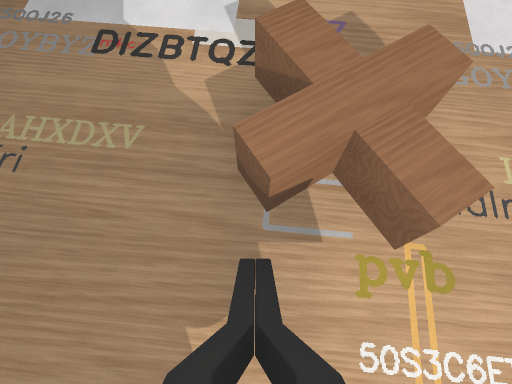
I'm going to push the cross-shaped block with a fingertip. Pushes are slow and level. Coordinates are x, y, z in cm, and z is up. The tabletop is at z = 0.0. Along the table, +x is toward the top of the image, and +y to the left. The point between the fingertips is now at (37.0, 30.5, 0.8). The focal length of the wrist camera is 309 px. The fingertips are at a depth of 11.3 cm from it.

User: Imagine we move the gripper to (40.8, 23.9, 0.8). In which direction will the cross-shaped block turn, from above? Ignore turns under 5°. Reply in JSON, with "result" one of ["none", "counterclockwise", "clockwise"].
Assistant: {"result": "counterclockwise"}

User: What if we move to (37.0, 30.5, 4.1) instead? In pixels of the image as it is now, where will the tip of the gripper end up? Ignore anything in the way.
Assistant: (255, 256)

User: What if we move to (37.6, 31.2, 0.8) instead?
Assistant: (237, 257)

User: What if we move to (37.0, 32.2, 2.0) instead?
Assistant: (205, 268)
